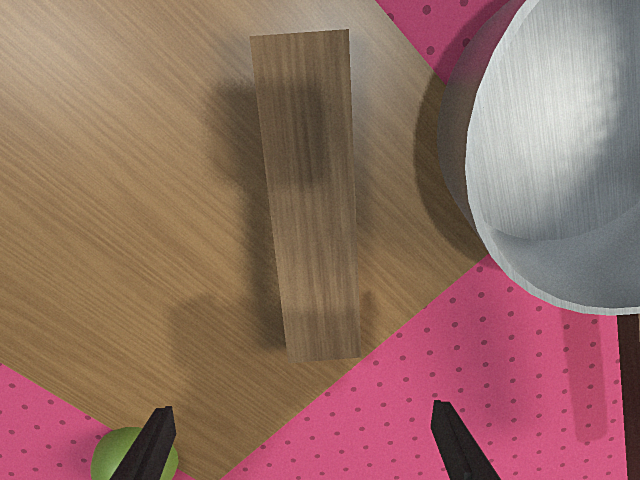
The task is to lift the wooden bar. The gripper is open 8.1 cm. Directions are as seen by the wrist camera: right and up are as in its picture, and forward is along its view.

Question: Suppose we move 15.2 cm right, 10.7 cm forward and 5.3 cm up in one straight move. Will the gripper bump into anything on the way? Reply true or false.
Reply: true

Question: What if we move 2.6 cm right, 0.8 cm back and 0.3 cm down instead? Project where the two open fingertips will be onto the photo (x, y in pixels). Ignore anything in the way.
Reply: (253, 443) and (525, 435)

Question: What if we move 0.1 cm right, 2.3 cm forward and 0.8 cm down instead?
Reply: (201, 413) and (418, 408)

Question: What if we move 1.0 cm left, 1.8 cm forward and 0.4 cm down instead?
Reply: (165, 408) and (390, 403)

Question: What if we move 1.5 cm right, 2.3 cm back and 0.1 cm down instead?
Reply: (201, 463) and (513, 454)

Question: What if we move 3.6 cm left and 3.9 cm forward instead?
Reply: (122, 376) and (320, 372)

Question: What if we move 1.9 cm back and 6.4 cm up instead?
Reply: (148, 207) and (451, 207)
